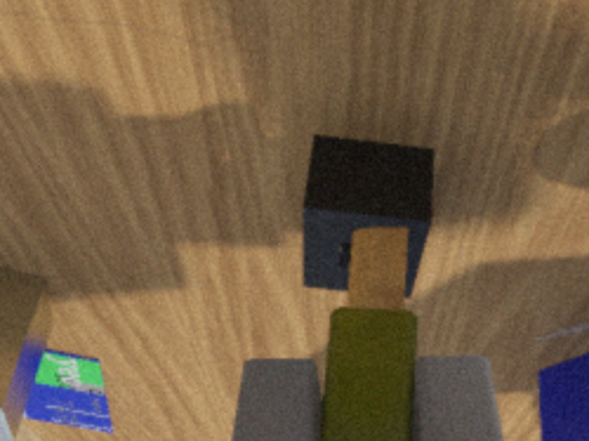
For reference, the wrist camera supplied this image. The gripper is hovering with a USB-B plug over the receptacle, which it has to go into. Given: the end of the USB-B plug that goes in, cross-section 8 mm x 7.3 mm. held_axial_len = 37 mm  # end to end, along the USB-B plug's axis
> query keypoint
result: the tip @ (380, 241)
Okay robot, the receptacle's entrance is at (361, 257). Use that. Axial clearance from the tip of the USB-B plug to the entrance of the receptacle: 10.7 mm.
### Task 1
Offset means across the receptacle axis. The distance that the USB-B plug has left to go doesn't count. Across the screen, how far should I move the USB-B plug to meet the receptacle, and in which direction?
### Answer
2.6 mm to the left
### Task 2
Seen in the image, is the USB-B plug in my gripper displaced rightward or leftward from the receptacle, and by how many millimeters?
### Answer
Rightward, 2.6 mm
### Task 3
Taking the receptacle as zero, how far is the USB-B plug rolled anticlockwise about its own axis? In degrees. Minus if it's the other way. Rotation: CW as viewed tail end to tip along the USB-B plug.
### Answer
5.4
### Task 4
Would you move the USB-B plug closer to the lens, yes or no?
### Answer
No
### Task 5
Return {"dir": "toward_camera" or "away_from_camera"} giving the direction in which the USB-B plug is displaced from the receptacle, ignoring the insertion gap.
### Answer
{"dir": "toward_camera"}
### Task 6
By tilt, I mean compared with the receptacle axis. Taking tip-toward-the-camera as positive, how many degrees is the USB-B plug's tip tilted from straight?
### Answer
11.3 degrees
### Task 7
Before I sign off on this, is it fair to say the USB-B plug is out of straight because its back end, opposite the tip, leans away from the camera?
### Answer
Yes
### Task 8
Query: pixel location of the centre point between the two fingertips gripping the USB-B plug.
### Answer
(366, 393)
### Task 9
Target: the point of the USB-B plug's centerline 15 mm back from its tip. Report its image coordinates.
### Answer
(373, 344)
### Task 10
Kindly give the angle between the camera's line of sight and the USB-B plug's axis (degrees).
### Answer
61.5
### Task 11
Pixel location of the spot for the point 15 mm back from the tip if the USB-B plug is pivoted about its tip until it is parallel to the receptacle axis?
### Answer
(372, 334)
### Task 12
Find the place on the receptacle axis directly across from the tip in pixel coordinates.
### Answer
(356, 310)
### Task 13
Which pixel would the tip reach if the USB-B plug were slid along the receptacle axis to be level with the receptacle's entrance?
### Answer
(385, 182)
